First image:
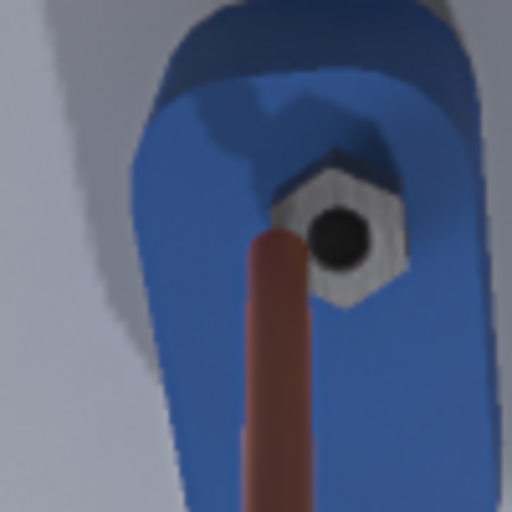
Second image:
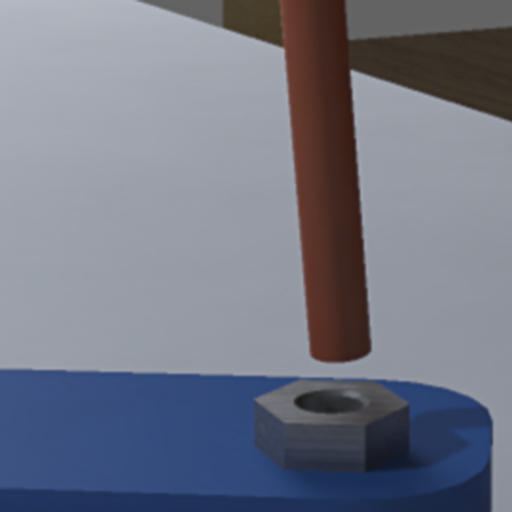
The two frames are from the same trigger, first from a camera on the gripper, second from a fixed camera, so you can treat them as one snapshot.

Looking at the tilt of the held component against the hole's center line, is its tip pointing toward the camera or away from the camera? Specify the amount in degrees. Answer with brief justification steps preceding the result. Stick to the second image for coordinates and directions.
If it were straight, the held component would be seen about 73° from end-on
It's seen about 68° from end-on
Its tail end leans 73 - 68 = 5° toward the camera, so its tip points away from the camera
Answer: 5° away

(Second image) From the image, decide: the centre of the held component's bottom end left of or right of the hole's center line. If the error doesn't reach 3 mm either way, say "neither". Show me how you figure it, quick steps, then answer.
Tip at (340, 351), hole at (331, 401)
Gap along the axis ≈ 3.3 mm
Pushed straight in, it lands at (340, 383)
Its miss has a component of 9.2 px right
Scale that way ≈ 10.44 px/mm
Offset = 9.2 / 10.44 = 0.9 mm
Answer: neither

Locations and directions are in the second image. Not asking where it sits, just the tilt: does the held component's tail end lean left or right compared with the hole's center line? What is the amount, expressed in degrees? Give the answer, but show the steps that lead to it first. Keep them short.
Tip at (340, 351)
30 mm back along its center line: (316, 51)
If it were straight, that would be at (340, 44)
The difference has a component of 23.9 px left
At about 10.69 px/mm, that's 23.9 / 10.69 = 2.2 mm
Its tail end leans asin(2.2 / 30) = 4° that way, so its tip points right
Answer: 4° left

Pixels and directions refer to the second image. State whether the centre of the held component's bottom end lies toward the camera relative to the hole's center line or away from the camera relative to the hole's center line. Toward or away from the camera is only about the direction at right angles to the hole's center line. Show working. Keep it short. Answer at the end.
The second image: tip at (340, 351), hole at (331, 401)
The first image: tip at (279, 256), hole at (338, 239)
Let g be the gap along the axis, d the offset away from the second image's camera, and s the offset to the right in the second image
s ≈ 0.9 mm
In the second image it looks 4.8 mm out along the axis: 0.95 g + 0.32 d = 4.8
In the first image it looks -5.5 mm across the axis (right is positive): -0.93 d - 0.37 s = -5.5
Solving: g = 3.2 mm, d = 5.6 mm
Answer: away

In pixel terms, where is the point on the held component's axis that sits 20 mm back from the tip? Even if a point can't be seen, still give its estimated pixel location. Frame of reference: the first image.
(279, 367)

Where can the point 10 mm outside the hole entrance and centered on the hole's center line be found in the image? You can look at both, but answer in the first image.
(330, 287)

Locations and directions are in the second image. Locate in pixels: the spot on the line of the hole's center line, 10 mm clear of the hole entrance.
(331, 299)

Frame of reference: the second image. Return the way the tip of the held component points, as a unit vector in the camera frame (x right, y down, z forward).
[0.07, 0.96, 0.27]

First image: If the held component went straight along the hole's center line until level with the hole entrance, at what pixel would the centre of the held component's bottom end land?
(282, 241)
